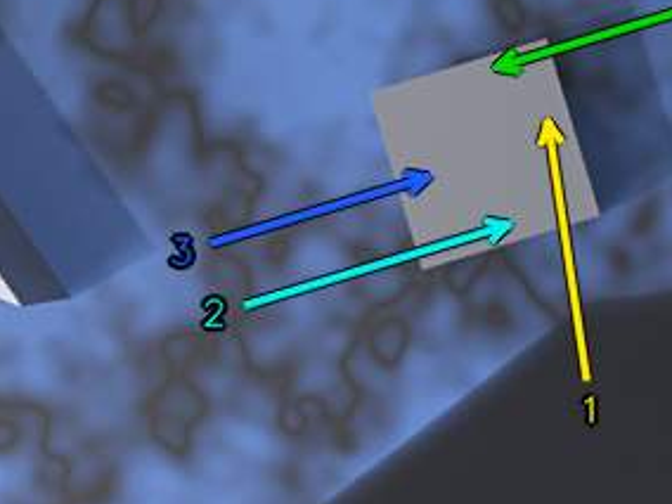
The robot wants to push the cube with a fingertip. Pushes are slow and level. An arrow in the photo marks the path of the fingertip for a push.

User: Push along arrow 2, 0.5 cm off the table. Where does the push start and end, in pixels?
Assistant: From (246, 304) to (507, 225)

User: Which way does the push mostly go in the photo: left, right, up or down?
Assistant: right

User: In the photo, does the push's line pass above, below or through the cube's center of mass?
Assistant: Below it

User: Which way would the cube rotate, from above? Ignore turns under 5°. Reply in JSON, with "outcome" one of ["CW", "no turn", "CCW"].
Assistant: {"outcome": "CCW"}
